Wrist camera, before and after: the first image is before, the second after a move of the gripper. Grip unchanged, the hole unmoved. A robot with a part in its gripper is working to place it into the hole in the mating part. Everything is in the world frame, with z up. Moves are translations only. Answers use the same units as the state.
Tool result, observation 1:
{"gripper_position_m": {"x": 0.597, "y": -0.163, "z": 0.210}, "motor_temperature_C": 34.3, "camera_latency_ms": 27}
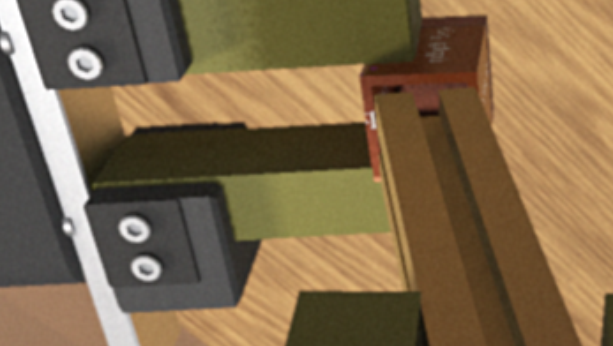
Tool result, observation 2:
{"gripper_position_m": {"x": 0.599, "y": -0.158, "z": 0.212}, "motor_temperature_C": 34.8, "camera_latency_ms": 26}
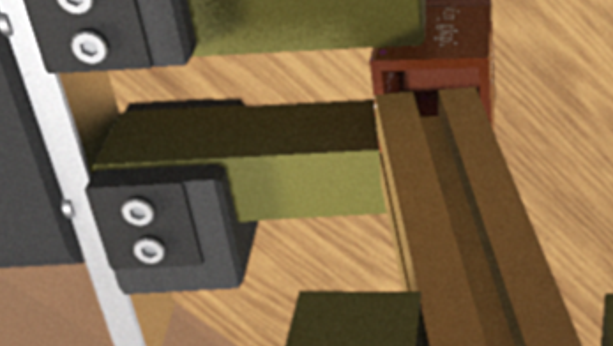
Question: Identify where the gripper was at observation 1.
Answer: {"x": 0.597, "y": -0.163, "z": 0.210}
